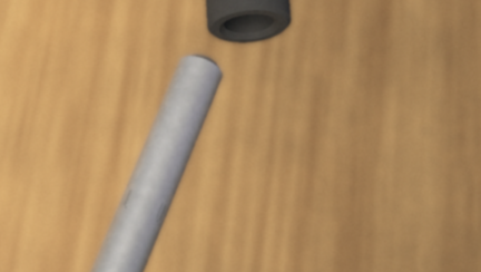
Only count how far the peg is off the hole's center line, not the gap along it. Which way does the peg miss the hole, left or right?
left
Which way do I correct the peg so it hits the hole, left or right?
right
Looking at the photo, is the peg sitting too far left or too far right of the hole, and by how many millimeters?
Too far left, 5.2 mm
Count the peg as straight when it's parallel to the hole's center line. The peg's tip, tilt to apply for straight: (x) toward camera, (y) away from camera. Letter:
x
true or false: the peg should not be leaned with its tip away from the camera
true
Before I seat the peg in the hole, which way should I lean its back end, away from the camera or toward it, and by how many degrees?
Away from the camera, by 6 degrees.
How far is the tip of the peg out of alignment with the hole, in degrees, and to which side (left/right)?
22 degrees, right
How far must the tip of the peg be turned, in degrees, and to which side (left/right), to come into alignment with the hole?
22 degrees, left
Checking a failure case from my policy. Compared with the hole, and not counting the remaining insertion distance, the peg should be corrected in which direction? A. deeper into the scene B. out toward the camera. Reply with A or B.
B
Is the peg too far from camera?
Yes
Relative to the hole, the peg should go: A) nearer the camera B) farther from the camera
A
